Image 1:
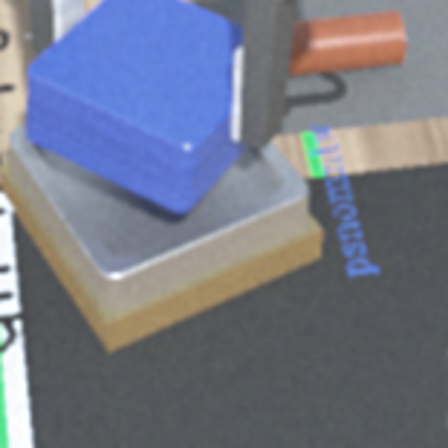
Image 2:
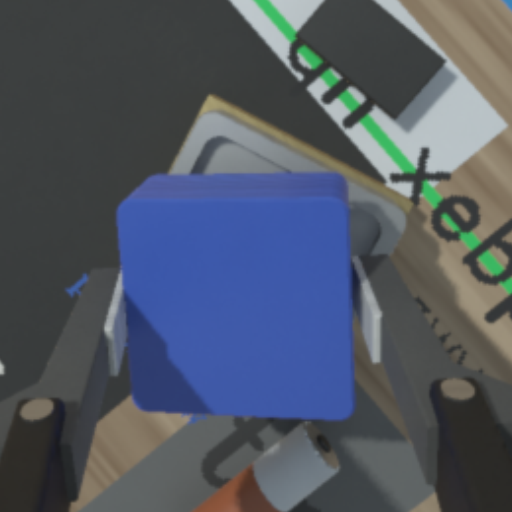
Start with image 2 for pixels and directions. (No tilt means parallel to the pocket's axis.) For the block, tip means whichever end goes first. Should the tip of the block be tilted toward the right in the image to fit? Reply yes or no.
no
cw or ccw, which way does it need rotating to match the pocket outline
cw
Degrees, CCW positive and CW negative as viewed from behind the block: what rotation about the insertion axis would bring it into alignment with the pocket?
-30°
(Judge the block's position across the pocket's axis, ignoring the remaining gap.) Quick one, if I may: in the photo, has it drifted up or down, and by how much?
Up, 1.2 mm
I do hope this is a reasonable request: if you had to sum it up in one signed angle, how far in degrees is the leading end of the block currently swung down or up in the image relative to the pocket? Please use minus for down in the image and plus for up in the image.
+7°
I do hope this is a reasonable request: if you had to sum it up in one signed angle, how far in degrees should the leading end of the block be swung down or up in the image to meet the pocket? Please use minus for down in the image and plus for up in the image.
-7°
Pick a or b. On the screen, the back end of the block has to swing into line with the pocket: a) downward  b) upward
b
